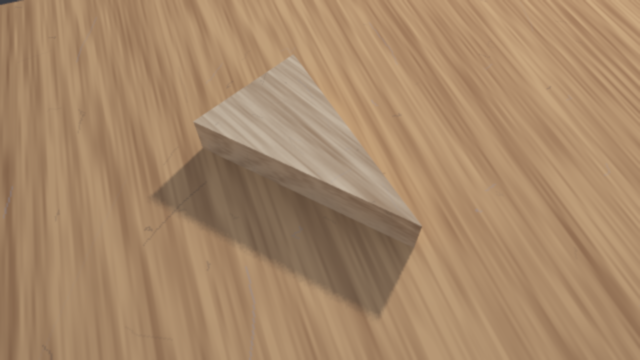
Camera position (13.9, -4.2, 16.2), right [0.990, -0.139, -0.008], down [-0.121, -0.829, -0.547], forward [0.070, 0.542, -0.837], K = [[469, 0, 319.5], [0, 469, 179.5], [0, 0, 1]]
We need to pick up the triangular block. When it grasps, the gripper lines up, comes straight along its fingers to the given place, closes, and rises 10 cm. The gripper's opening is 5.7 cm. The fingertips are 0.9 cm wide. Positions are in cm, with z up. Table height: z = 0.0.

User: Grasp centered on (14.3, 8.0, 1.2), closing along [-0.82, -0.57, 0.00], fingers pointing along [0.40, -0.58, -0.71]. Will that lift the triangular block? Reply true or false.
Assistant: true
